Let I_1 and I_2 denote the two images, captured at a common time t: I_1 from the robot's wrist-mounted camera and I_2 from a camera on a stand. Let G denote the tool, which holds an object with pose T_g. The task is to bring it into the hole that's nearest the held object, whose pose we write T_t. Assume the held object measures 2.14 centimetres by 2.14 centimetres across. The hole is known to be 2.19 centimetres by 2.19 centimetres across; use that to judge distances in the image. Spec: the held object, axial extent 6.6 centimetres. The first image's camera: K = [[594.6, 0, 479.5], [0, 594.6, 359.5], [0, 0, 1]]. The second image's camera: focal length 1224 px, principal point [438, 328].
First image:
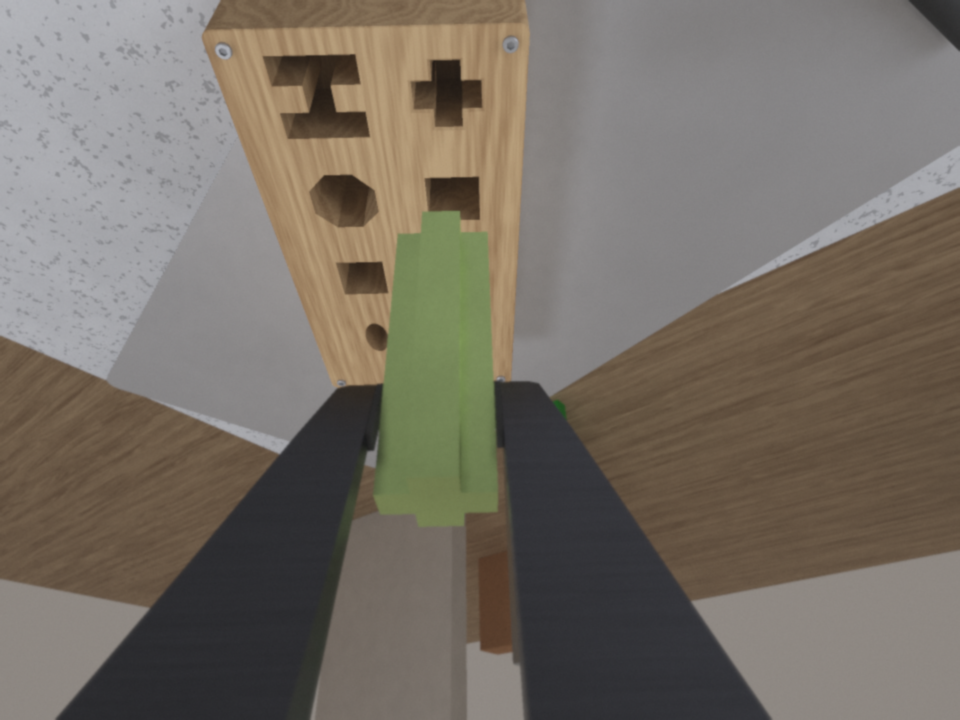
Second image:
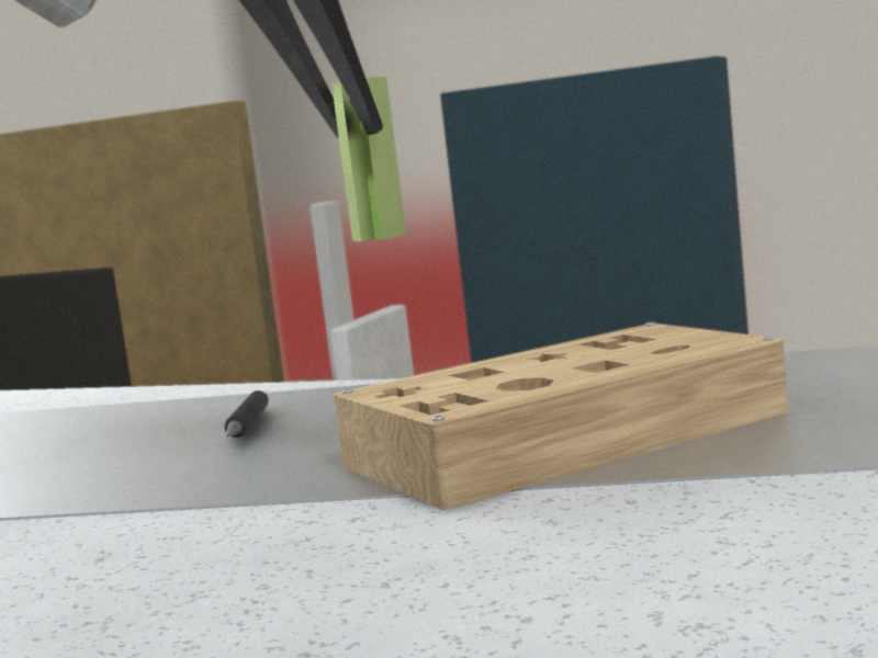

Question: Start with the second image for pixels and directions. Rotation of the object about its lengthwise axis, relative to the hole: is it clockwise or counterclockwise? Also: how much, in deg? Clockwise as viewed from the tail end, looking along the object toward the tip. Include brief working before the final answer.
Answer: Across its tip, its midline runs from [357, 241] to [401, 233]
Matched to the hole, that would run from [357, 241] to [401, 233]
So it's rolled about 0°
Answer: 0 deg

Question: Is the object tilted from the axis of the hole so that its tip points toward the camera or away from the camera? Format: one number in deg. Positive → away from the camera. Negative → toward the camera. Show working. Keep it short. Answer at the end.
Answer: If it were straight, the object would be seen about 86° from end-on
It's seen about 85° from end-on
Its tail end leans 86 - 85 = 1° toward the camera, so its tip points away from the camera
Answer: 1

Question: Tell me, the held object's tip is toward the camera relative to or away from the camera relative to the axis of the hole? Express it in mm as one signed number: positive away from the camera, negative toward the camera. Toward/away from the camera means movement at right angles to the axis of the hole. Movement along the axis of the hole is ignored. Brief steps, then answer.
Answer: The second image: tip at [379, 237], hole at [398, 391]
The first image: tip at [443, 246], hole at [447, 96]
Let g be the gap along the axis, d the offset away from the second image's camera, and s the offset to the right in the second image
s ≈ -0.1 mm
In the second image it looks 66.3 mm out along the axis: 0.98 g + 0.2 d = 66.3
In the first image it looks 0.0 mm across the axis (right is positive): 0.93 d - 0.37 s = 0.0
Solving: g = 67.7 mm, d = 0.0 mm
Answer: 0.0
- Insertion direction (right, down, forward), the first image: [-0.02, -0.80, 0.59]
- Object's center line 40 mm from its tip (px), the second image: [367, 143]
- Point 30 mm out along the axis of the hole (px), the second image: [390, 323]
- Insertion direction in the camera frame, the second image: [0.12, 0.98, 0.15]
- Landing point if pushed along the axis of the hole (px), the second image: [398, 391]
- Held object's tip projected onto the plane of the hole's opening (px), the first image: [447, 96]
